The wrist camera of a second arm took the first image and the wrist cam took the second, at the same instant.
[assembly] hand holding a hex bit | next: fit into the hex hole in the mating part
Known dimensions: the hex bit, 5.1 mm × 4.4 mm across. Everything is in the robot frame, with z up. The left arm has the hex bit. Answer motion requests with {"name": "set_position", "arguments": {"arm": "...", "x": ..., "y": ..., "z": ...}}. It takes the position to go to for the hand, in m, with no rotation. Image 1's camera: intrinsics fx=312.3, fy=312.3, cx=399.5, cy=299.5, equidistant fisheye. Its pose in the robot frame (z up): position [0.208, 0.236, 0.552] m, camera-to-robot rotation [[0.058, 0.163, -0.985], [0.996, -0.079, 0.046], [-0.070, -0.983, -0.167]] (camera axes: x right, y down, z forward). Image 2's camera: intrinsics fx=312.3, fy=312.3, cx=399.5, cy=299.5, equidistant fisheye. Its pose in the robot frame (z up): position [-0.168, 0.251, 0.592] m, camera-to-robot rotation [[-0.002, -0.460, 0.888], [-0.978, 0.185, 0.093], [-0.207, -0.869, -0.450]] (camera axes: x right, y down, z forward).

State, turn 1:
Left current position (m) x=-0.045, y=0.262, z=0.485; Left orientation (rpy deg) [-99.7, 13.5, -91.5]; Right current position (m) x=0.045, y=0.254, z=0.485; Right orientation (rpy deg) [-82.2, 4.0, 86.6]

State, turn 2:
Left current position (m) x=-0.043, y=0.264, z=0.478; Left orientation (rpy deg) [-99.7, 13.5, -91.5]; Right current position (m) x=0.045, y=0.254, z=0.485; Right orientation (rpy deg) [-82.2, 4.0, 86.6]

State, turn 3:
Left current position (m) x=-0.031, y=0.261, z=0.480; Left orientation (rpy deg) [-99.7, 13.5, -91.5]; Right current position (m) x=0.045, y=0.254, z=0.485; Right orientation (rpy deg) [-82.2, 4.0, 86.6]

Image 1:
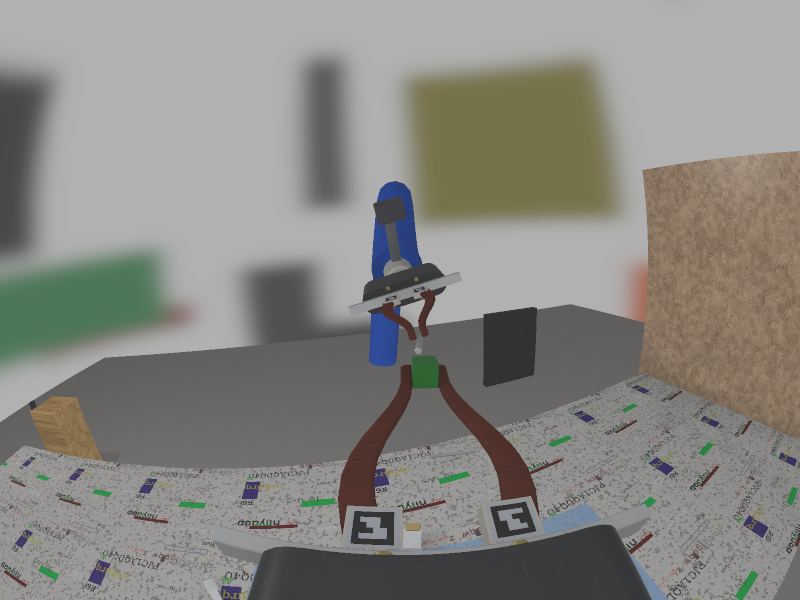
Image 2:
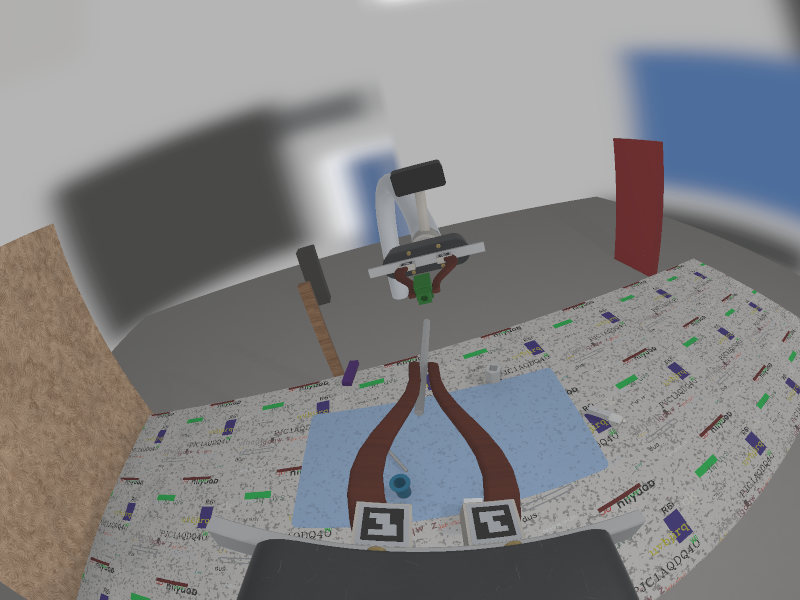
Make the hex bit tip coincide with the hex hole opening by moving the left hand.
{"name": "set_position", "arguments": {"arm": "left", "x": -0.003, "y": 0.260, "z": 0.482}}
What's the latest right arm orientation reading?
[-82.2, 4.0, 86.6]
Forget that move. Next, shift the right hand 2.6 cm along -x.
{"name": "set_position", "arguments": {"arm": "right", "x": 0.019, "y": 0.254, "z": 0.485}}
